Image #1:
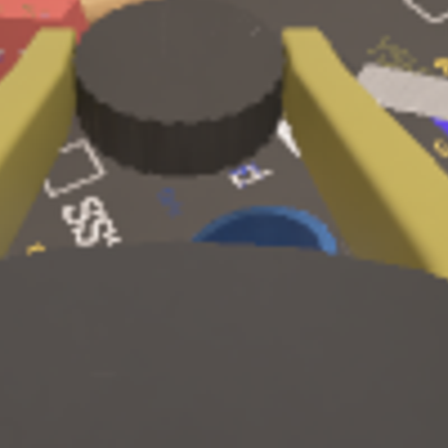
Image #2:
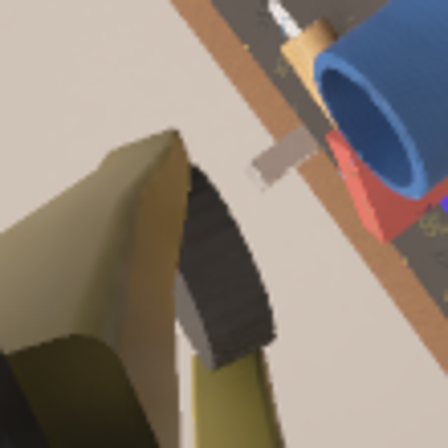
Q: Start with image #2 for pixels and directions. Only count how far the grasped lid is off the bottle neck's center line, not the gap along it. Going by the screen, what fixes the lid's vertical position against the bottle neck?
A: Bring it higher
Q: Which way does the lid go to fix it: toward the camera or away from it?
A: Toward the camera, 16 mm.
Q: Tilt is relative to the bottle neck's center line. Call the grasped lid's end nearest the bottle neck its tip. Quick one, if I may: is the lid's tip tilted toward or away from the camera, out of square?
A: Away
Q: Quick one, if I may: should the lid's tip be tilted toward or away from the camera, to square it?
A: Toward
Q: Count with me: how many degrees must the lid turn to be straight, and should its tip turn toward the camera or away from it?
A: 5 degrees, toward the camera.
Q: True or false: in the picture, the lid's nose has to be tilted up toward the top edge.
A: True
